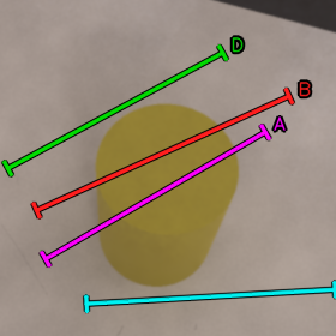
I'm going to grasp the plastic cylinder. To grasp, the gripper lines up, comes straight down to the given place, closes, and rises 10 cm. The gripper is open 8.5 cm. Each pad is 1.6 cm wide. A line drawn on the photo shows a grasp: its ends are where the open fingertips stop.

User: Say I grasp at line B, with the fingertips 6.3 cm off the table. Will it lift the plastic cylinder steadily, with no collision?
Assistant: No
